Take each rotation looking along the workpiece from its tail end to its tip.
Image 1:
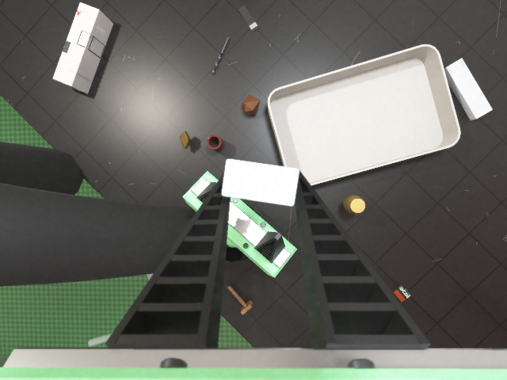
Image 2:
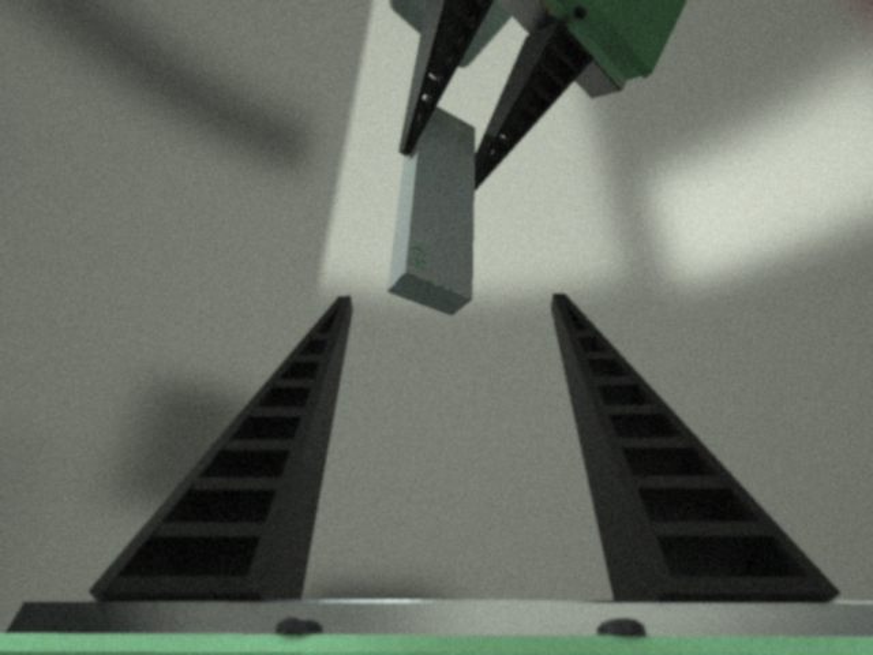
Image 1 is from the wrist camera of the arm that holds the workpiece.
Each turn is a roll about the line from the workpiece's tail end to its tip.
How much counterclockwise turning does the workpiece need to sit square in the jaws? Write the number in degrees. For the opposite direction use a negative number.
9
